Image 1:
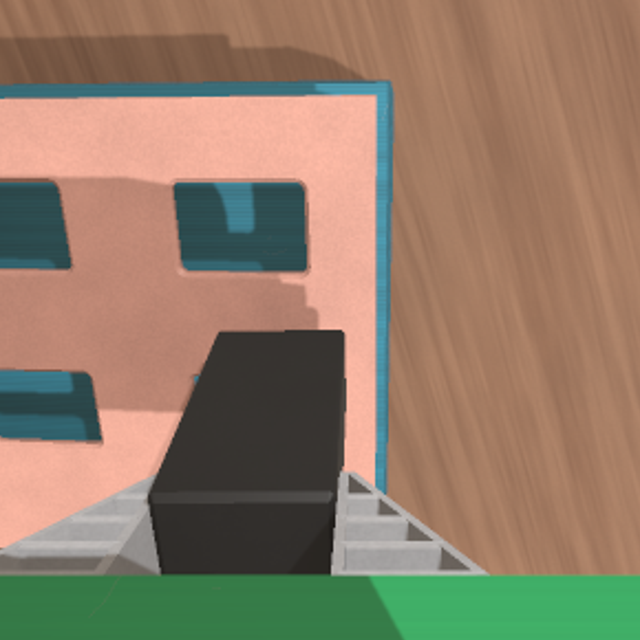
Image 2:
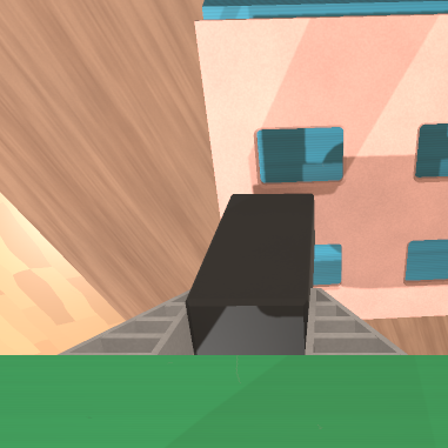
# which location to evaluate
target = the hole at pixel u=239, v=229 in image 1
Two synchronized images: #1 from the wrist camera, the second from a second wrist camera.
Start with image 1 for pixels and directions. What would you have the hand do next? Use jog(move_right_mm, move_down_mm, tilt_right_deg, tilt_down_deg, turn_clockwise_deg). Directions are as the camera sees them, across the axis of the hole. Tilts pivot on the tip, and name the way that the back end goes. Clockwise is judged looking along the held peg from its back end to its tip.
jog(-10.9, -29.2, -4, -3, 0)
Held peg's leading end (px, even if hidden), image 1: (283, 366)
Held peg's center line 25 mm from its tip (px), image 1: (272, 420)
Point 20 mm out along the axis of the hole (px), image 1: (217, 251)
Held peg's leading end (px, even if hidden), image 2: (274, 217)
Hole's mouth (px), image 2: (304, 268)
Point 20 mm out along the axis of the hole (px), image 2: (306, 299)
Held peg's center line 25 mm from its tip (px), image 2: (266, 252)
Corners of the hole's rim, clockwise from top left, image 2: (265, 248), (342, 244), (341, 287), (269, 290)
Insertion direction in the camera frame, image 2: [-0.05, -0.52, 0.85]
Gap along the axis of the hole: 10.3 mm
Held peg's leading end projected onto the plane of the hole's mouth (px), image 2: (274, 204)
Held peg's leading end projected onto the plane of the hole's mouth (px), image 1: (290, 350)
